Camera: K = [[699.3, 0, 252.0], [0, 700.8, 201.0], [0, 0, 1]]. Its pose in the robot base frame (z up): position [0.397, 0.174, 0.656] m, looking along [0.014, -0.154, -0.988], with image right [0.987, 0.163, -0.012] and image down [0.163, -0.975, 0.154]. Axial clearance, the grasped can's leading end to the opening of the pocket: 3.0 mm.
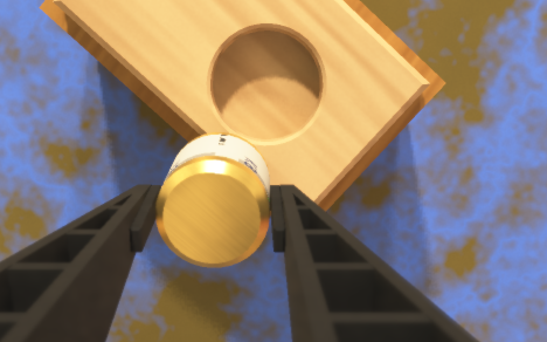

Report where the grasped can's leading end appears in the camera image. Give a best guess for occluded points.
(220, 178)
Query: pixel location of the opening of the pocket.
(266, 85)
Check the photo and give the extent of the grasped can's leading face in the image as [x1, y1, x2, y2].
[179, 138, 262, 217]
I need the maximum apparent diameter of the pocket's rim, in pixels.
115 px
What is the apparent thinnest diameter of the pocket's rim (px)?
112 px
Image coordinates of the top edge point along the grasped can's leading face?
(219, 138)
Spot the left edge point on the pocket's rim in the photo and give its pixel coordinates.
(210, 85)
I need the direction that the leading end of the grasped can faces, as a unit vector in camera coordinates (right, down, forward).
[0.03, -0.34, 0.94]
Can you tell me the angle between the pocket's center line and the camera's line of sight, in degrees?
1 degree
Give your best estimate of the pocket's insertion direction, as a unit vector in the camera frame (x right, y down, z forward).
[0.01, -0.15, 0.99]
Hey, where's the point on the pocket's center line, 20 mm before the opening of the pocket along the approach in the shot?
(267, 84)
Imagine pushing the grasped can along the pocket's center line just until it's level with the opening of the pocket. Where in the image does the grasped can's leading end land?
(221, 177)
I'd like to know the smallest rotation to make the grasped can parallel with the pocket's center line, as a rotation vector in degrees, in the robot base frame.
[-11, -1, 0]
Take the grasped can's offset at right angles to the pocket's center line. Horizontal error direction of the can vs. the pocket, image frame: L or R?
L
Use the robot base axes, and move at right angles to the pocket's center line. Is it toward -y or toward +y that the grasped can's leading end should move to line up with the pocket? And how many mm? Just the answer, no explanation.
+y, 25.2 mm
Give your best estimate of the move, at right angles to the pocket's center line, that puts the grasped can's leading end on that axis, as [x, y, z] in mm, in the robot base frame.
[7.7, 25.2, 0.0]
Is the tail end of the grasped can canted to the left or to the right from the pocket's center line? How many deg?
Left, 1 degree
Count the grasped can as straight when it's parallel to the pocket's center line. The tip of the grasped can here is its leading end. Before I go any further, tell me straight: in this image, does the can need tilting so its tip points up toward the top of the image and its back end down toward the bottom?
No
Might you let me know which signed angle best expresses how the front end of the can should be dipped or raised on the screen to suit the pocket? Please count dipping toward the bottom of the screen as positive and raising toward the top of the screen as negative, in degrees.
+11°
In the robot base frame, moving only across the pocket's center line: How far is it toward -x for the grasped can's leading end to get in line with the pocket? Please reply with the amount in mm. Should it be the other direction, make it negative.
-7.7
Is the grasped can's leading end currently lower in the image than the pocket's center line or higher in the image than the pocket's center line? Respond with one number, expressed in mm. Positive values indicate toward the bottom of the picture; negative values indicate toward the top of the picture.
+23.6
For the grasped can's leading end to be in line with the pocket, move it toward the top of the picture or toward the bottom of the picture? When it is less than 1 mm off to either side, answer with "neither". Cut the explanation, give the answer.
Up
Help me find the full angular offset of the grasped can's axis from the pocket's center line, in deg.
11 degrees
